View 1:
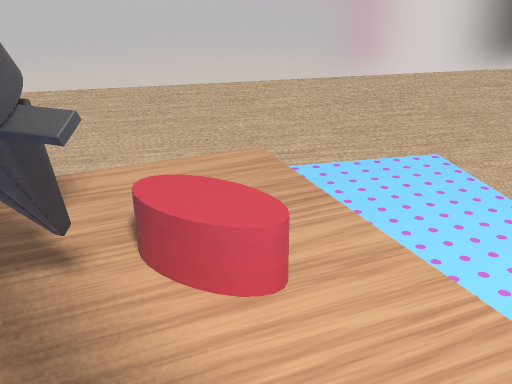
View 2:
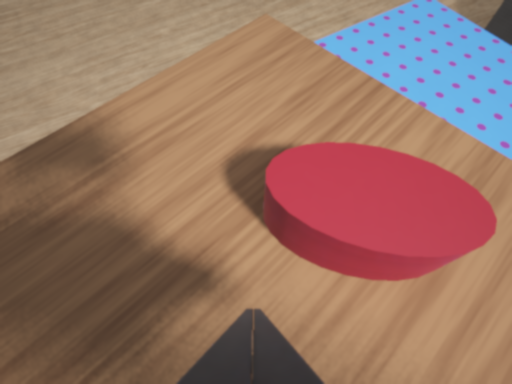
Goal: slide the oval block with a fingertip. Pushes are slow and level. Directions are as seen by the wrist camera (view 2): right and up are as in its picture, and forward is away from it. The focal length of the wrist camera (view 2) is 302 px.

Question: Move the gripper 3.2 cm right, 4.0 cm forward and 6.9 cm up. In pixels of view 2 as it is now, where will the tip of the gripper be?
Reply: (312, 159)

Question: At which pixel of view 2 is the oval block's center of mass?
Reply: (362, 212)

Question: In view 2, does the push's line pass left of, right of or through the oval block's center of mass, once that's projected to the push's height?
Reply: Left of it

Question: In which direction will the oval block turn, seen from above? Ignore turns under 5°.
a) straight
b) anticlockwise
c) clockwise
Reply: c

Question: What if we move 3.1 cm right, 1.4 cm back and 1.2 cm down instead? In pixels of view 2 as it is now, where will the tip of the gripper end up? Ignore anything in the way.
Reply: (338, 367)
